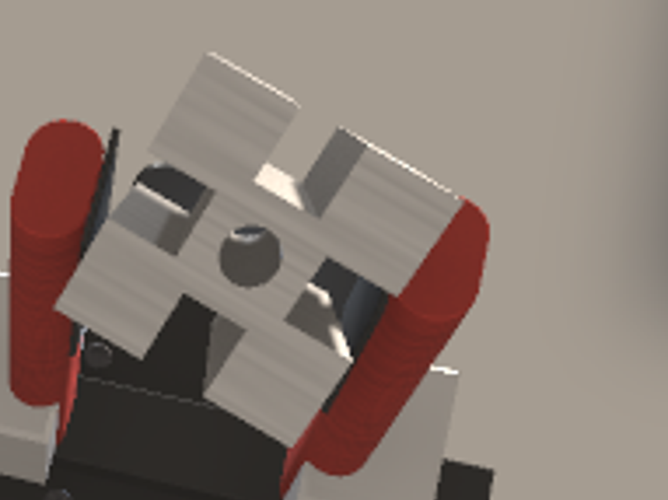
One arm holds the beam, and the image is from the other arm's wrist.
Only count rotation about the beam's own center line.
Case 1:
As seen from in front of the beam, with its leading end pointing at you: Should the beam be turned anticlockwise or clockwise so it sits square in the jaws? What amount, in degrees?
18.1 degrees anticlockwise
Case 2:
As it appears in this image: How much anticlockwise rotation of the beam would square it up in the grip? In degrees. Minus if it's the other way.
18.1
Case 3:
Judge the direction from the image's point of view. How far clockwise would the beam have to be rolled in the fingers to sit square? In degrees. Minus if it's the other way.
-18.1
